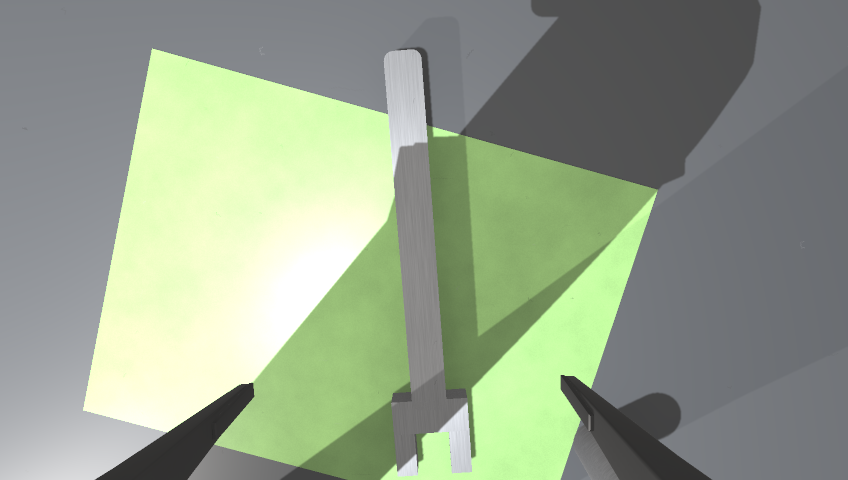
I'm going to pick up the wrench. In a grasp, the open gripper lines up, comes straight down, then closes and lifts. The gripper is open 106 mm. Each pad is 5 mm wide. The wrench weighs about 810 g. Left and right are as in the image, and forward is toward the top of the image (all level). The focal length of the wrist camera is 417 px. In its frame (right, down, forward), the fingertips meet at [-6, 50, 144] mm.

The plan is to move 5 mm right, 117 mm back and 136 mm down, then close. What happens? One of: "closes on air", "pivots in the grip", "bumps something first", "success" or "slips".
pivots in the grip
